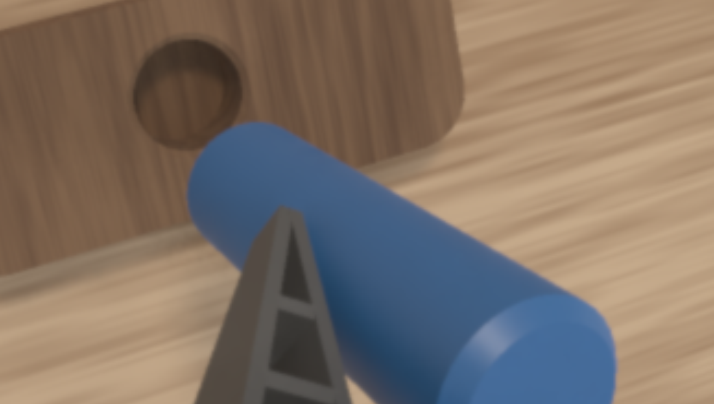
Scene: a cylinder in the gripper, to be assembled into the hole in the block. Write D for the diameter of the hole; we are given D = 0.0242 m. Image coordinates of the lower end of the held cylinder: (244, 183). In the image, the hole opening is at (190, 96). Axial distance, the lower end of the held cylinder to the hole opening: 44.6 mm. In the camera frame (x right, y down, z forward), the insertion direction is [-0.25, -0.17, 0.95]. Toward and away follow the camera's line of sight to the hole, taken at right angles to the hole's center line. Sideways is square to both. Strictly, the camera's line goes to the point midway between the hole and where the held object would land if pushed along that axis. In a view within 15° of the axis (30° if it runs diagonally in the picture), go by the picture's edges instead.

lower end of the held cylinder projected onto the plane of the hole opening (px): (179, 136)
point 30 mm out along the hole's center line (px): (232, 118)
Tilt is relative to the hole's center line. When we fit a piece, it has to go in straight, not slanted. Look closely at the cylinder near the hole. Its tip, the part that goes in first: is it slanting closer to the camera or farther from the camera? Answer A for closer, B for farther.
A
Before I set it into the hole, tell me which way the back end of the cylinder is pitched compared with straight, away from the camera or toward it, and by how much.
Away from the camera by 8°
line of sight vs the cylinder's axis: 31 deg
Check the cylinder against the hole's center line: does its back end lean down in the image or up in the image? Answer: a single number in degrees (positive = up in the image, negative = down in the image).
-1
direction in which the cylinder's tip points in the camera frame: [-0.35, -0.26, 0.90]
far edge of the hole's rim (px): (235, 124)
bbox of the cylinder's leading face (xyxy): [194, 131, 293, 234]
